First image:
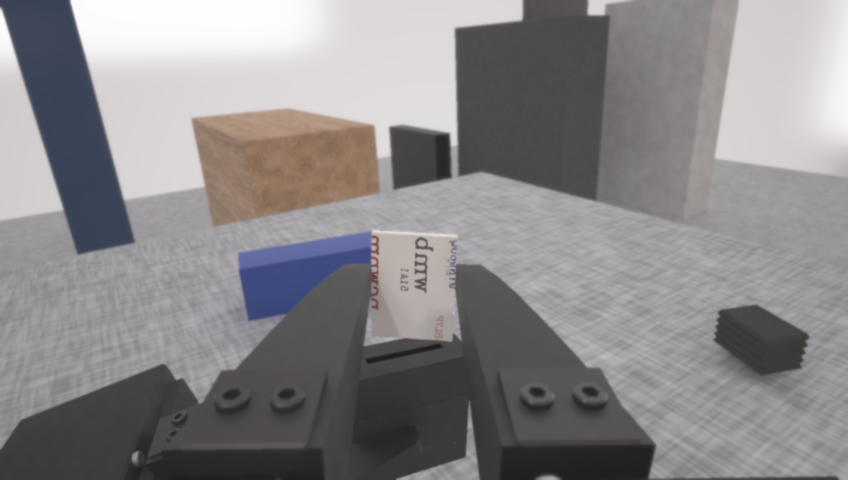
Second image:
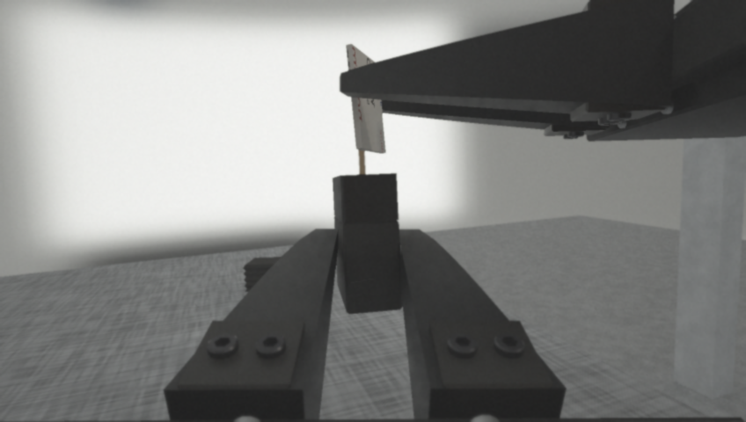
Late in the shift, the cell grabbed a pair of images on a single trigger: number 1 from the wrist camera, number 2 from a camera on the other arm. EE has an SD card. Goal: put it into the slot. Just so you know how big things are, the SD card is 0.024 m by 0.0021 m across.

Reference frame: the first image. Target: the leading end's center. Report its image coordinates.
(411, 337)

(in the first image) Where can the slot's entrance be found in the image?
(405, 352)

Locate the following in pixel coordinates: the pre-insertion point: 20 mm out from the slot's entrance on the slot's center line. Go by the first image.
(405, 294)

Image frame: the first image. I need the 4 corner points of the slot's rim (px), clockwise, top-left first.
(365, 358), (439, 343), (443, 347), (368, 363)

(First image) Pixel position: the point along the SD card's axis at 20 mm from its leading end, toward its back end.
(413, 273)

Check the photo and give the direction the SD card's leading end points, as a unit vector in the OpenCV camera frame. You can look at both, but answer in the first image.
[-0.03, 0.96, 0.27]

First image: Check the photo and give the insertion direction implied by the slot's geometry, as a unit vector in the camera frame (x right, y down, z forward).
[-0.02, 0.94, 0.33]

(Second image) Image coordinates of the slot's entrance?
(360, 175)

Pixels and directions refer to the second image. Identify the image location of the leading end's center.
(372, 151)

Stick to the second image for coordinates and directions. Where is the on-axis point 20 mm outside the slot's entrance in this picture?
(358, 114)

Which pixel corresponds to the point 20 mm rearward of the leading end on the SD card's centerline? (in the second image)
(366, 91)

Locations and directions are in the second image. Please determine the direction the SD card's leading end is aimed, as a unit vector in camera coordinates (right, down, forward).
[0.10, 0.99, 0.03]

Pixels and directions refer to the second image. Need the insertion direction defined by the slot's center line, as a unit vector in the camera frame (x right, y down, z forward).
[0.04, 1.00, 0.05]

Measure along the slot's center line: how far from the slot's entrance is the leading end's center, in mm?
7.8 mm

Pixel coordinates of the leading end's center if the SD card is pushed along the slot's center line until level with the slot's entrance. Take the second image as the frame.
(373, 175)

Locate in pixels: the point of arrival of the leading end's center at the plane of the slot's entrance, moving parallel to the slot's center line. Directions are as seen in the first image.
(411, 359)

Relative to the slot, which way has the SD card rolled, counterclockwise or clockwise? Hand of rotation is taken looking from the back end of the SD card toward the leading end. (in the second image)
clockwise

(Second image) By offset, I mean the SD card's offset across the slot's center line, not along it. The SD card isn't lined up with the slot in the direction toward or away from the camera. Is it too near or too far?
Too far

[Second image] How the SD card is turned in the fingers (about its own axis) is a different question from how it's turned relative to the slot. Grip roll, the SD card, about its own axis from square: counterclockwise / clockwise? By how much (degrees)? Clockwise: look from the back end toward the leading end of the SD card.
clockwise, 7°

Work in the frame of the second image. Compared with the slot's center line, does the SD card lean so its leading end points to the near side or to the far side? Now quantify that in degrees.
near side, 2°

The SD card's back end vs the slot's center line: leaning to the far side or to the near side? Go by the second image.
far side

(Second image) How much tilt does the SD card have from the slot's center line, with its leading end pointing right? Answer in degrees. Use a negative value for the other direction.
3

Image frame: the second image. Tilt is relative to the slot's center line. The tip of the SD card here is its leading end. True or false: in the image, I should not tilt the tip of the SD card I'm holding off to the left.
False

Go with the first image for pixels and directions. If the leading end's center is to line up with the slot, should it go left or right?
left

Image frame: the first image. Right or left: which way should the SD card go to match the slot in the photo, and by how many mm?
Left, 2.0 mm

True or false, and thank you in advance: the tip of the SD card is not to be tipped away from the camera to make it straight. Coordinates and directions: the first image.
False

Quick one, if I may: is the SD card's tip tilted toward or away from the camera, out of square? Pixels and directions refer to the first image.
Toward
